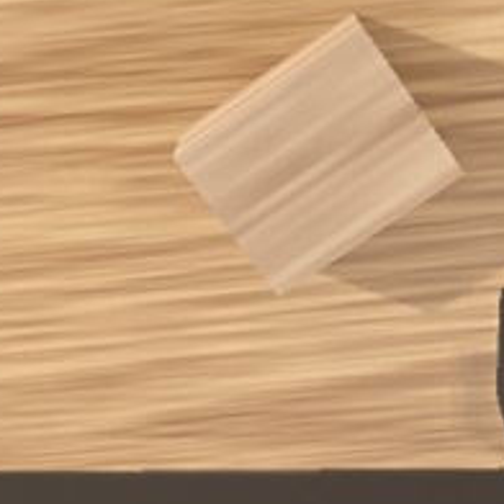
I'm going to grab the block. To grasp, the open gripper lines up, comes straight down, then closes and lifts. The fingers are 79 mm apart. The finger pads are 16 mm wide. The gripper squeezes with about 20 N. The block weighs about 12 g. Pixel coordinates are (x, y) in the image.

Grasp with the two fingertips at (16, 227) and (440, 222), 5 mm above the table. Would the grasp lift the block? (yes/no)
no
